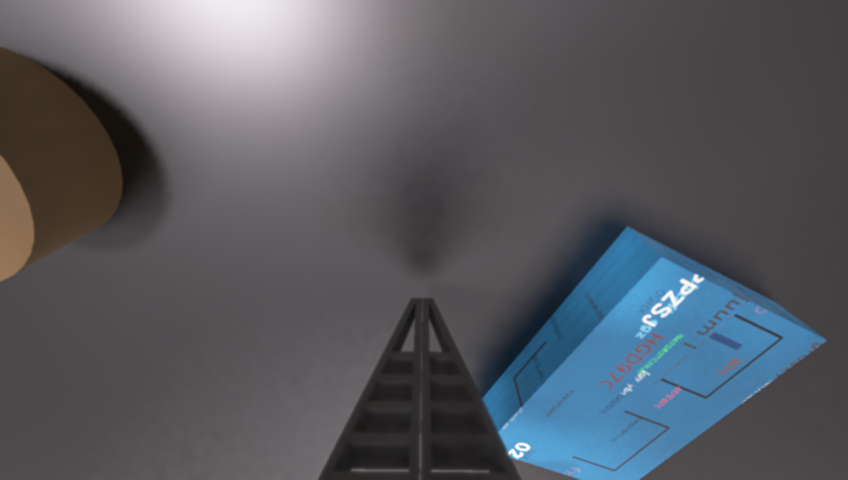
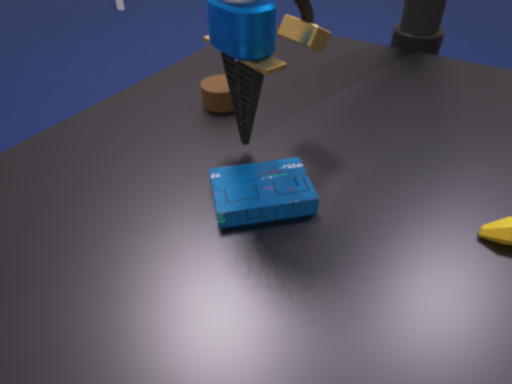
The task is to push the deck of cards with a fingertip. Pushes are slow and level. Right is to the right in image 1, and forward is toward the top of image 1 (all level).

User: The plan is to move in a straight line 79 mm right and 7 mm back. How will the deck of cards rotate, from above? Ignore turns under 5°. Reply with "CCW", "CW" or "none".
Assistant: CW

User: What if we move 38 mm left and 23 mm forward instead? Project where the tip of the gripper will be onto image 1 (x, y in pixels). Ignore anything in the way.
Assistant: [294, 243]

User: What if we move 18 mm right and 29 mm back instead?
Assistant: [473, 368]

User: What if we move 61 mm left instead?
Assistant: [235, 304]

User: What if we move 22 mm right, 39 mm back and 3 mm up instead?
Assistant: [480, 394]

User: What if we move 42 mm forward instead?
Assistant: [421, 182]
